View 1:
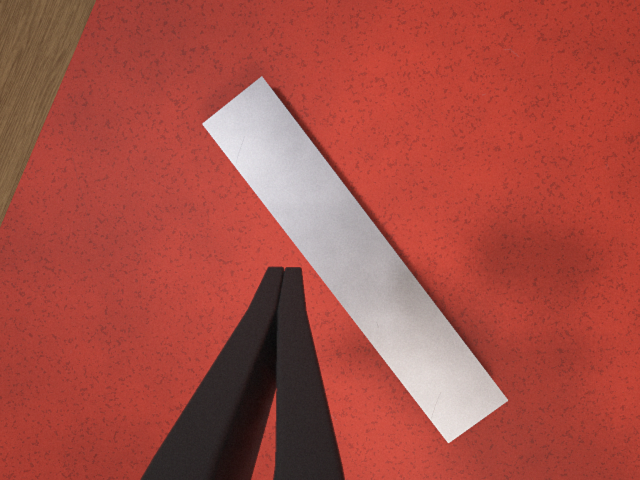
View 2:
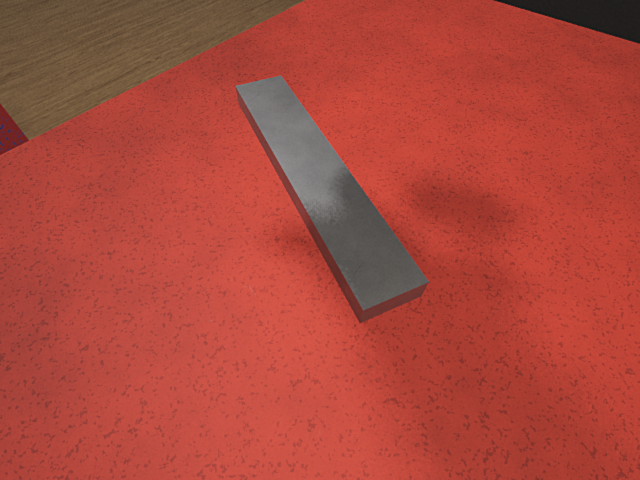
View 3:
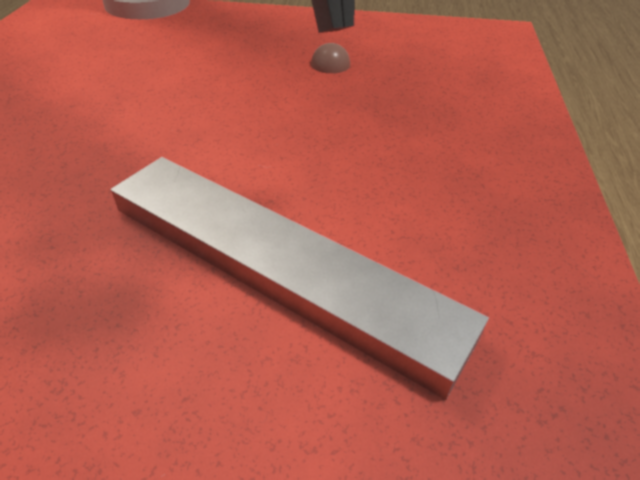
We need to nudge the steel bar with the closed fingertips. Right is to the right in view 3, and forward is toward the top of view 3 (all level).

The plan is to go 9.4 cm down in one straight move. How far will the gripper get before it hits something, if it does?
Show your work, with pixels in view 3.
Path of the gripper's tip: [335, 29] to [328, 215]
Height above the table: 12.9 cm to 3.5 cm
Nothing is in the way.
Answer: All the way
